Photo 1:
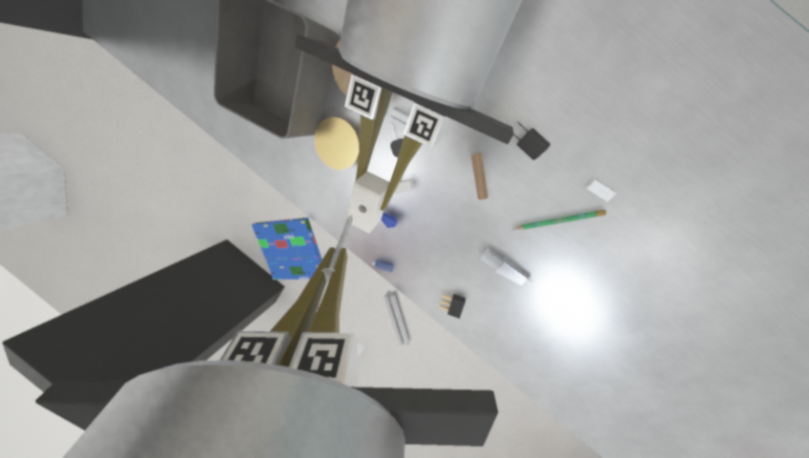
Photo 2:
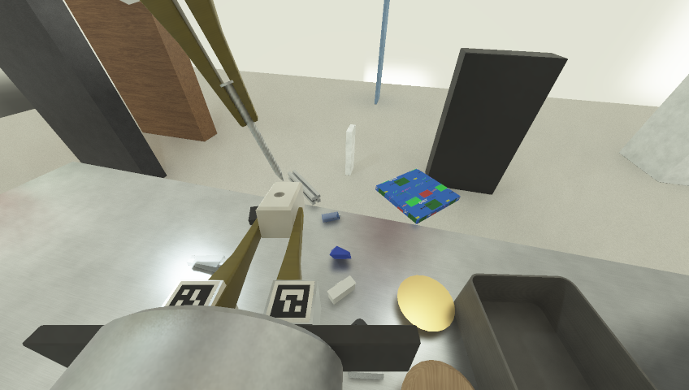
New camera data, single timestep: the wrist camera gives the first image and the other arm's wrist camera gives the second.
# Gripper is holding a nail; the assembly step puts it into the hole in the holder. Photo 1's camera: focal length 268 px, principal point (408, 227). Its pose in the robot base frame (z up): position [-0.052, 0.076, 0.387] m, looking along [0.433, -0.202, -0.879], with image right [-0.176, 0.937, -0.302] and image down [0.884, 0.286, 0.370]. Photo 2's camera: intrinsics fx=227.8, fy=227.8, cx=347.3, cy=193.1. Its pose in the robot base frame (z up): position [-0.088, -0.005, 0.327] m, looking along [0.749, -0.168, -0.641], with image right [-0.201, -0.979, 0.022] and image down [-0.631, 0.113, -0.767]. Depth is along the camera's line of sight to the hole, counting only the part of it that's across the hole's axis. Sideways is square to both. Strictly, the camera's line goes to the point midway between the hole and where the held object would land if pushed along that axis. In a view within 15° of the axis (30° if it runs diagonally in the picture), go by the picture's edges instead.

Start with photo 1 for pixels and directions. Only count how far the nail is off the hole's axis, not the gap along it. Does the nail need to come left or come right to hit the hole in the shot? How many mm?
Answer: Right, 2.2 mm
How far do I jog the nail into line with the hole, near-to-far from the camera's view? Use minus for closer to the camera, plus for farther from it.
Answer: -2.3 mm
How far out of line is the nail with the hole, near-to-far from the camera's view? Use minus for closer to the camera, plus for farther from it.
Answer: +2.3 mm
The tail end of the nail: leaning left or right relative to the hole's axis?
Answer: right
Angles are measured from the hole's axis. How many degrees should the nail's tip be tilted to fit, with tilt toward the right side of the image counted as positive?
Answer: 13.7°
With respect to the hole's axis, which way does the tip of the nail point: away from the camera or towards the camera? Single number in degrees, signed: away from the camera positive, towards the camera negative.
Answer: 13.9
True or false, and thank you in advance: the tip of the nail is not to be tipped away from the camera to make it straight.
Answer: True
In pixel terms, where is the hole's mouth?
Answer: (362, 209)
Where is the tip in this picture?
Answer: (351, 214)
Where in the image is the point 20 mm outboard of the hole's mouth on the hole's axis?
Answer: (345, 226)
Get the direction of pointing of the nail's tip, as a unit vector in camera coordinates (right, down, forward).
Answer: [0.02, -0.57, 0.82]
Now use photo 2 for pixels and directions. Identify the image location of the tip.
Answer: (283, 180)
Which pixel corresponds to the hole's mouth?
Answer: (279, 194)
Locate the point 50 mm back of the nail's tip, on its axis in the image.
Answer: (230, 87)
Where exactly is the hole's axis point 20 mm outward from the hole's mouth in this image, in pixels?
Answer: (274, 160)
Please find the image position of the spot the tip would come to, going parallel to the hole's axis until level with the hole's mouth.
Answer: (285, 193)
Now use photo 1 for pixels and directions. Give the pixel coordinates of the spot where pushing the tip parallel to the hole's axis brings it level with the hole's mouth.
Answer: (358, 208)
